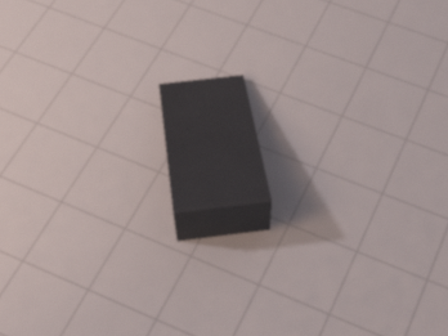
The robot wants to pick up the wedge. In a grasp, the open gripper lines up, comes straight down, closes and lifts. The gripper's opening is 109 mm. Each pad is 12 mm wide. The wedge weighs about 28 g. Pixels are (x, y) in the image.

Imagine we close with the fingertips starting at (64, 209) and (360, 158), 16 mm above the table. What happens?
It's held firmly, and lifts cleanly.
